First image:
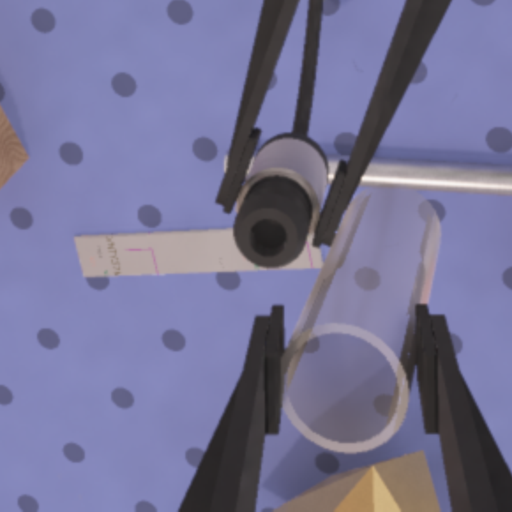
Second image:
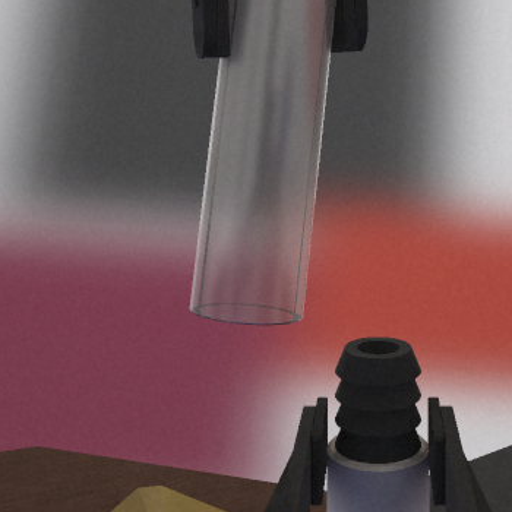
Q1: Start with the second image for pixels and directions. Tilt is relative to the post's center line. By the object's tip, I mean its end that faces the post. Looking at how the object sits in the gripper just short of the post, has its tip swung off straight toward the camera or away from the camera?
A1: Its tip has swung 6° toward the camera.
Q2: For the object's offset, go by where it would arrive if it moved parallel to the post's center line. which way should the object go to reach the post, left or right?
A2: right
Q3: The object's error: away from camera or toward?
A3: Toward the camera.
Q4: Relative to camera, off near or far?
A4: Near
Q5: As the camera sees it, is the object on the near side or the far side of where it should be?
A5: the near side
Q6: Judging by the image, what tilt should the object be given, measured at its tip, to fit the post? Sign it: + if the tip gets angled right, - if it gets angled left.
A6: 6°
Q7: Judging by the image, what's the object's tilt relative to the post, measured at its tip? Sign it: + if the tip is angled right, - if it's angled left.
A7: -6°
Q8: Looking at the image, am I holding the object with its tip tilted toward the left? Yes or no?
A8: Yes
